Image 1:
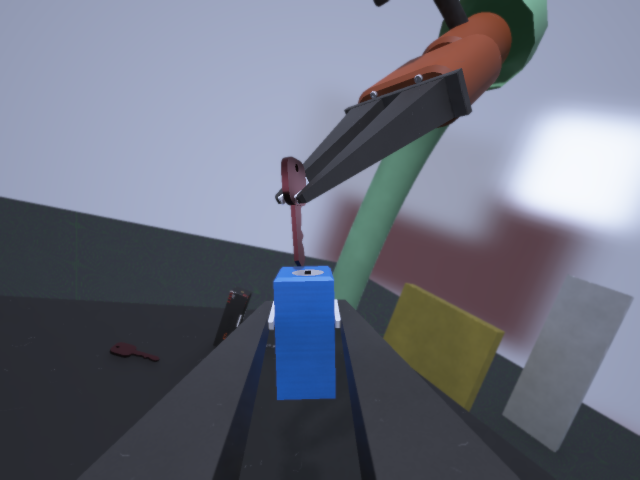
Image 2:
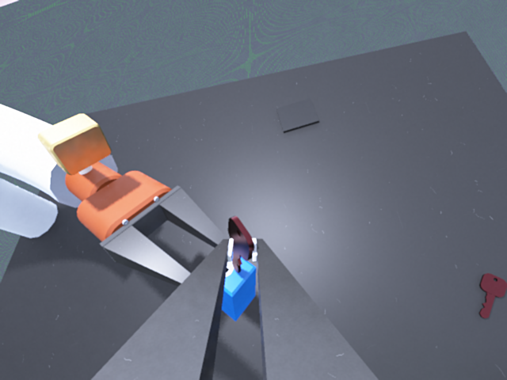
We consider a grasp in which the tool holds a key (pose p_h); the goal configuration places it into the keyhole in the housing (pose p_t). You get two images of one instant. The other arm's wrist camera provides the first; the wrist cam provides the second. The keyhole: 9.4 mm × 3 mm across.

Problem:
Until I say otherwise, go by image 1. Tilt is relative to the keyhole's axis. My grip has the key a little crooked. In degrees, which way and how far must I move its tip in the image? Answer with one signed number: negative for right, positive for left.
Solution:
3°

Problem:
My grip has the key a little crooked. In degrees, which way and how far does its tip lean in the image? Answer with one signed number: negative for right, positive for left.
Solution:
-3°

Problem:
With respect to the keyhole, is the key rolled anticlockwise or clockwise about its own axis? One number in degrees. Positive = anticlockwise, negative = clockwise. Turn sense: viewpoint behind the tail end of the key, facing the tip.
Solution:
-20

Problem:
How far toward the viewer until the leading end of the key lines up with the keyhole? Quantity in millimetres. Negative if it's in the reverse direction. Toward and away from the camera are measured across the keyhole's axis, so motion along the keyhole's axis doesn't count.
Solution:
8.9

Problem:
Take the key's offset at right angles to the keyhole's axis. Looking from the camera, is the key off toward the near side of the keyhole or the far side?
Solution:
Far side

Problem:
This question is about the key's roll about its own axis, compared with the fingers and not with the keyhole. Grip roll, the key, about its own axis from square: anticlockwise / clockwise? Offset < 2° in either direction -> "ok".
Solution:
anticlockwise

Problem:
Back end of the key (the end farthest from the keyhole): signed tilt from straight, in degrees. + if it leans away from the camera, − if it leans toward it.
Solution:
5°

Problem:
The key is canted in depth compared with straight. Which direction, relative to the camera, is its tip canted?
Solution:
Toward the camera
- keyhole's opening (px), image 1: x=307, y=272
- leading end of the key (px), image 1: x=300, y=266
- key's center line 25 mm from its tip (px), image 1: x=296, y=214
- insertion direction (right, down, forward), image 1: [0.02, 1.00, 0.09]
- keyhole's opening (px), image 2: x=223, y=267
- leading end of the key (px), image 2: x=236, y=269
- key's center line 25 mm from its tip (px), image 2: x=238, y=251
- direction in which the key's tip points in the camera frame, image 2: [-0.11, 0.66, 0.74]
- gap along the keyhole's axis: 1.6 mm
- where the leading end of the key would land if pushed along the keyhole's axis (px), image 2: x=236, y=270
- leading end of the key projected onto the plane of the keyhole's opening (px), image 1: x=300, y=269

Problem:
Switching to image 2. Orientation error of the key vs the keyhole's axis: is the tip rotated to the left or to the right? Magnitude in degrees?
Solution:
left, 5°

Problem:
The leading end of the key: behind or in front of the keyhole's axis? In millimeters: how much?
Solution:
in front, 4.1 mm

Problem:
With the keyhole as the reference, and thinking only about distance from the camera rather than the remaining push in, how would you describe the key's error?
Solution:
Closer to the camera than the target
